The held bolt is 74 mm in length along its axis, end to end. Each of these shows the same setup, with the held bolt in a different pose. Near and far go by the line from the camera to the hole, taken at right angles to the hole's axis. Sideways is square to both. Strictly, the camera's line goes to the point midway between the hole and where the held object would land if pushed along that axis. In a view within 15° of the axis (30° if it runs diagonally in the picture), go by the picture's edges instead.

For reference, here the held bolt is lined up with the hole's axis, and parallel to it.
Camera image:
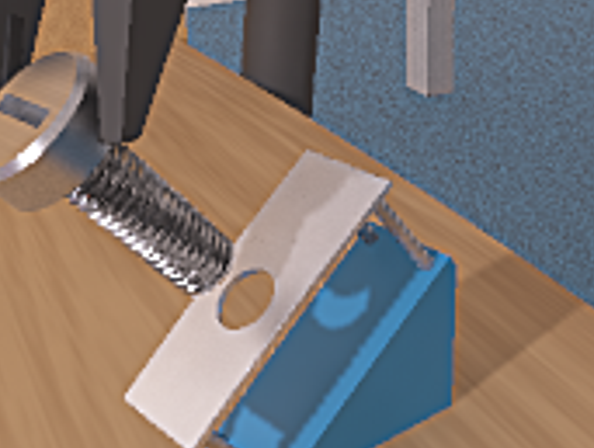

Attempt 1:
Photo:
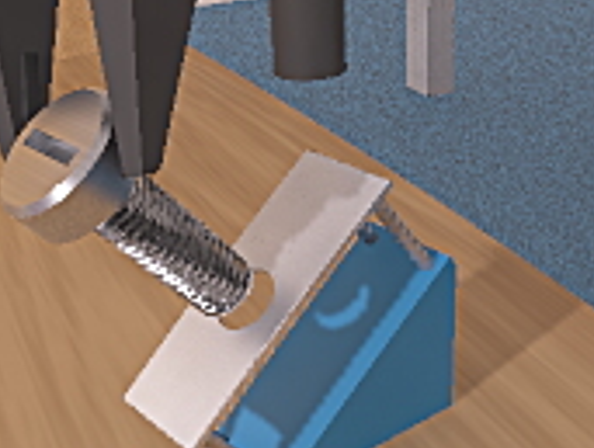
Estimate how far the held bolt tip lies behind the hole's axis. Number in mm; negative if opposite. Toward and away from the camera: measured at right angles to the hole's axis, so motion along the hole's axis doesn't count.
+3.6
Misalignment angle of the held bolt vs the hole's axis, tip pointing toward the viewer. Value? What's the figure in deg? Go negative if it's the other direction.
-1
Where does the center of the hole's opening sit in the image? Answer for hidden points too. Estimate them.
(244,298)
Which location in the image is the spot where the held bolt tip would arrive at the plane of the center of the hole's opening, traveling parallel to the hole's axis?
(235,296)
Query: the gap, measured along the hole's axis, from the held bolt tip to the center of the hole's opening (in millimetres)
4.7
